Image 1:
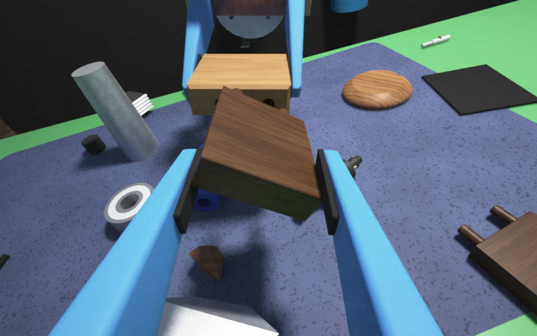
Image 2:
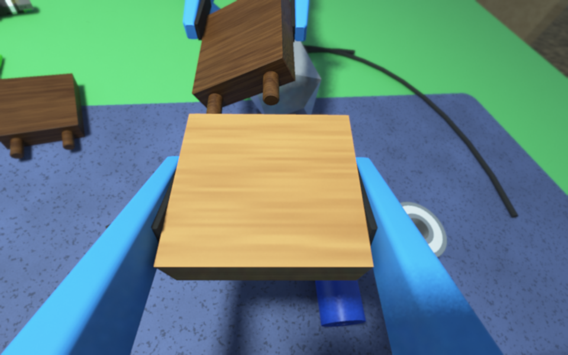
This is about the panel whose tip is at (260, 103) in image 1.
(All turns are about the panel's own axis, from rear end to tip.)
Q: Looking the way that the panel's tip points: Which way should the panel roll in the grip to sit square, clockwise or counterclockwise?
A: Counterclockwise
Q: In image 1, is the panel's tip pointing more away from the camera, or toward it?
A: Away
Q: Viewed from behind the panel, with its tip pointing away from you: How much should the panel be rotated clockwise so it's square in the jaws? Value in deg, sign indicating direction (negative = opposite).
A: -25
